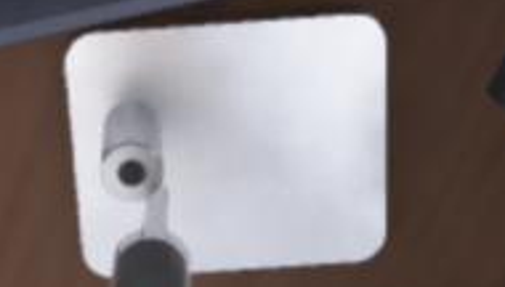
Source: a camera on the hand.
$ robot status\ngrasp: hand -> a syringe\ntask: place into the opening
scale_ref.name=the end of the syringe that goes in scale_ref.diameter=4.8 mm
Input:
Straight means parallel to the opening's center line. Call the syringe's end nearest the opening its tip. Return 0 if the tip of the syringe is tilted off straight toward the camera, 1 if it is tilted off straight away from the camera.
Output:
0
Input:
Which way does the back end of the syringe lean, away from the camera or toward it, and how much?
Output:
Away from the camera, 9 degrees.
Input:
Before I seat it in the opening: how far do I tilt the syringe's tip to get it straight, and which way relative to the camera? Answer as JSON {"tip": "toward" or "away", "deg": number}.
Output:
{"tip": "away", "deg": 9}
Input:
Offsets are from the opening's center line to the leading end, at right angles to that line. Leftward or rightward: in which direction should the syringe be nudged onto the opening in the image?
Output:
Leftward
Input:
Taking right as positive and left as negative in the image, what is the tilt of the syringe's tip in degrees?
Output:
4°
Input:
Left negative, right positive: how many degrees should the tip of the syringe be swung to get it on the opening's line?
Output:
-4°
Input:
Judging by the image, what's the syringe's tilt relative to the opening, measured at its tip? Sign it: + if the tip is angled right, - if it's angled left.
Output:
4°
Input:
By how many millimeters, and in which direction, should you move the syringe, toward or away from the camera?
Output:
3.6 mm toward the camera
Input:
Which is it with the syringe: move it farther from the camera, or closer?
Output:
Move it closer to the camera, 3.6 mm.
